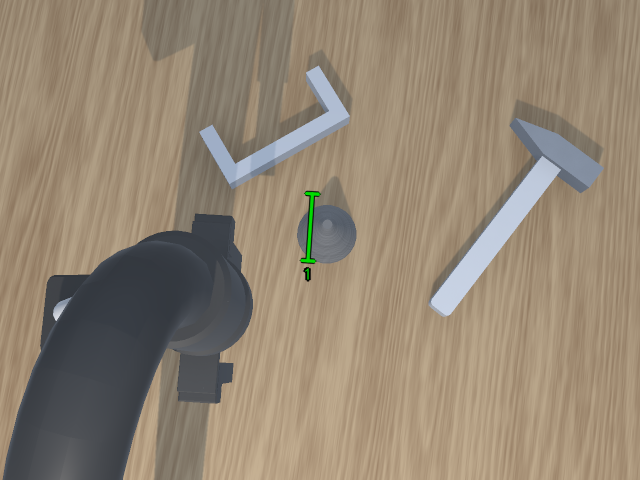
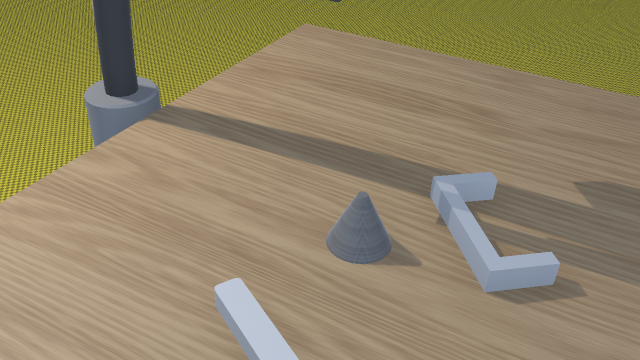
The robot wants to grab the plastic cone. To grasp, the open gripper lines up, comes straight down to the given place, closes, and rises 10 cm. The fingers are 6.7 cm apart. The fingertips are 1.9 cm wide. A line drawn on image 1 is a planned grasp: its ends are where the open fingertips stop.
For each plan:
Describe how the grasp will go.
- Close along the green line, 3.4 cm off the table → It slips out of the fingers as they lift.
